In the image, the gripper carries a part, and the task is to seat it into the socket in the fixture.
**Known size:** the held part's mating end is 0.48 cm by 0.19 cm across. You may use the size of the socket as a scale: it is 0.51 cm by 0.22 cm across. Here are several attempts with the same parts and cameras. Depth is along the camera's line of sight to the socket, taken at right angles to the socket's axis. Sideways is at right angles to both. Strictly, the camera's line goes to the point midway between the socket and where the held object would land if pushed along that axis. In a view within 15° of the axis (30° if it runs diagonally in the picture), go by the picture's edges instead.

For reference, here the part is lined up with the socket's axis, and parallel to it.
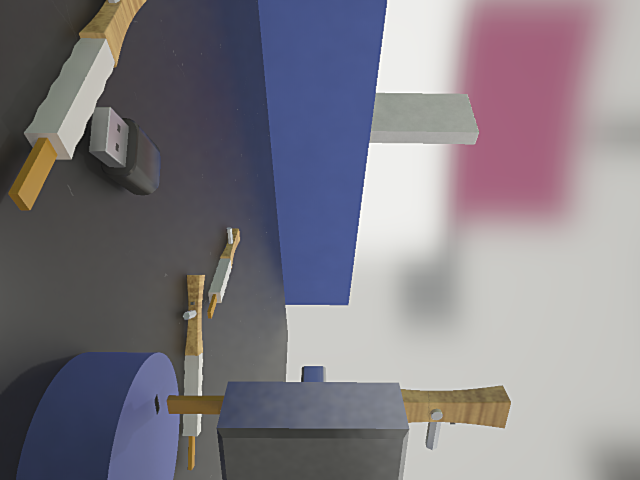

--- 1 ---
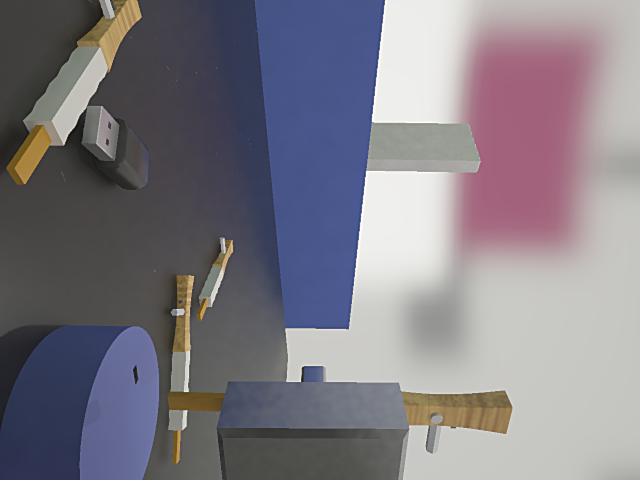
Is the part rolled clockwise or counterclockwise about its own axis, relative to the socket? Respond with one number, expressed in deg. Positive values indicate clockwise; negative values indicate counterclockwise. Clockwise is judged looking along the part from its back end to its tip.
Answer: -4
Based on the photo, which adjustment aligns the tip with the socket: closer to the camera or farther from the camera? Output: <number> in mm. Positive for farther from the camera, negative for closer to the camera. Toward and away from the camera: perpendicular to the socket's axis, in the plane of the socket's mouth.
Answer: 8.0
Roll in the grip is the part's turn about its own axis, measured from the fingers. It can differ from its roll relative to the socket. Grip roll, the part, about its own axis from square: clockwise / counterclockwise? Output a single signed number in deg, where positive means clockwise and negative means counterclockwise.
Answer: 0

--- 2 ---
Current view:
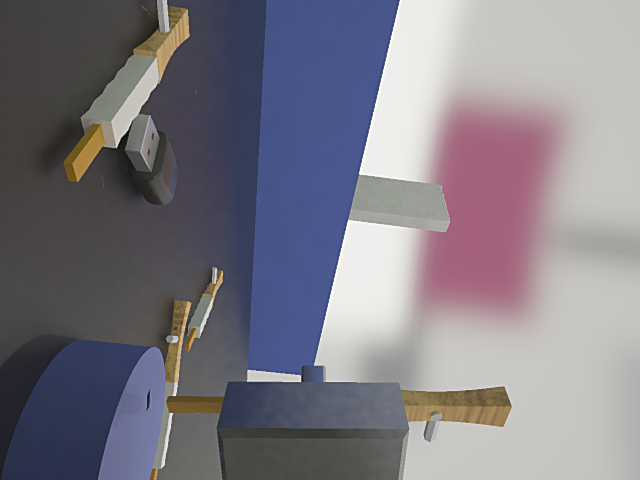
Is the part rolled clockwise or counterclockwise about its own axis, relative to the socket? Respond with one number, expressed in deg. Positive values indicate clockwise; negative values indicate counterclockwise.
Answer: -20
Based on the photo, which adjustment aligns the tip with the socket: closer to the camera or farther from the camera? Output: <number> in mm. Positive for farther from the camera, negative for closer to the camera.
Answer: 0.9
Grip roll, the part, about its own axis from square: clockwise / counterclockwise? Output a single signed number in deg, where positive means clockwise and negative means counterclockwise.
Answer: -11

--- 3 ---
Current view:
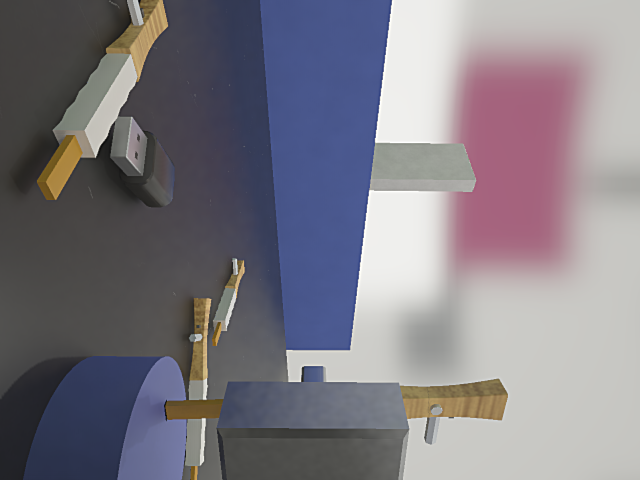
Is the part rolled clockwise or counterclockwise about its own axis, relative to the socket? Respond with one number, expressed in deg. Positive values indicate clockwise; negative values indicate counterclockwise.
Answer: -6
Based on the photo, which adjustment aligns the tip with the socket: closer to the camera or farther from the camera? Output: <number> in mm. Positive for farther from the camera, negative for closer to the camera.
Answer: 0.1
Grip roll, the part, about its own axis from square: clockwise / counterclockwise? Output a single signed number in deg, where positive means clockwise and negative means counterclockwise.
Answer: 0

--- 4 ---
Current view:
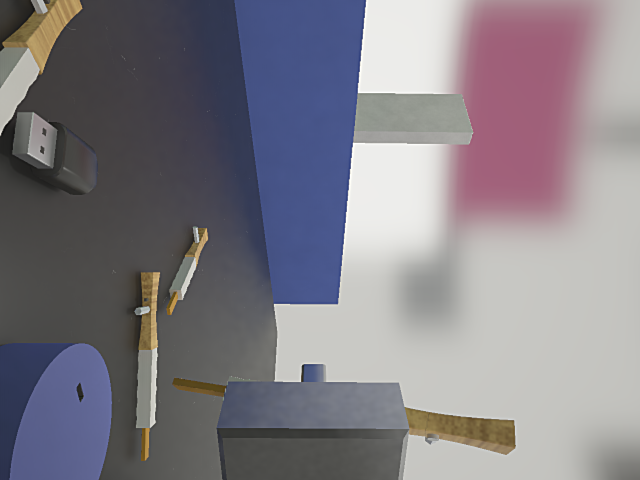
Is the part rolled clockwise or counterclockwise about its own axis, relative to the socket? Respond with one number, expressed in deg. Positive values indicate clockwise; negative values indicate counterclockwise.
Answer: -30
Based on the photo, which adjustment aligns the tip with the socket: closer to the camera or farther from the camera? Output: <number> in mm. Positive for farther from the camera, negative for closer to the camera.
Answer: 1.7
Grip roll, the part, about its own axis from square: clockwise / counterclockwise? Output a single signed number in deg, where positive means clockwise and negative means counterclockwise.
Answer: -30
